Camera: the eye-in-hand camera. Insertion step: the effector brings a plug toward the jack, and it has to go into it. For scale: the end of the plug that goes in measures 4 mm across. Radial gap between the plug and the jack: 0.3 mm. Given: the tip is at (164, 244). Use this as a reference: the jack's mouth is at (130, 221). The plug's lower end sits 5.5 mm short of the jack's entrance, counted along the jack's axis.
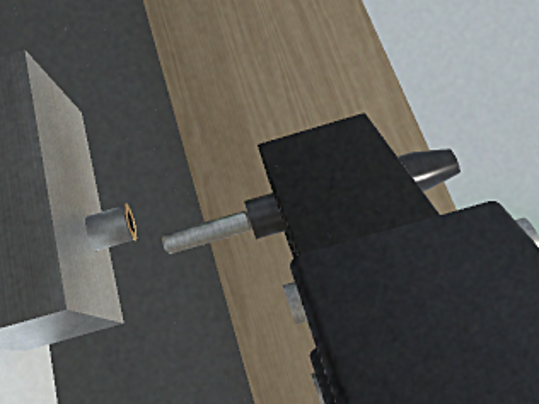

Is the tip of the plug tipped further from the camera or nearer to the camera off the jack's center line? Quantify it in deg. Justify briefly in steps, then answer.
Tip at (164, 244)
50 mm back along its center line: (406, 174)
If it were straight, that would be at (406, 174)
The difference has a component of 0.0 px further from the camera
At about 1.06 px/mm, that's 0.0 / 1.06 = 0.0 mm
Its back end leans asin(0.0 / 50) = 0° that way
So: 0°

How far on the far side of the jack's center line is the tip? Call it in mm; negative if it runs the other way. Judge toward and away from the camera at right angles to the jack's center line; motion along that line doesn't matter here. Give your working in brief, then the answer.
Tip at (164, 244), jack at (130, 221)
Gap along the axis ≈ 5.5 mm
Pushed straight in, it lands at (138, 252)
Its miss has a component of 0.1 px nearer to the camera
Scale that way ≈ 0.87 px/mm
Offset = 0.1 / 0.87 = 0.1 mm
So: -0.1
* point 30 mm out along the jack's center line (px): (271, 180)
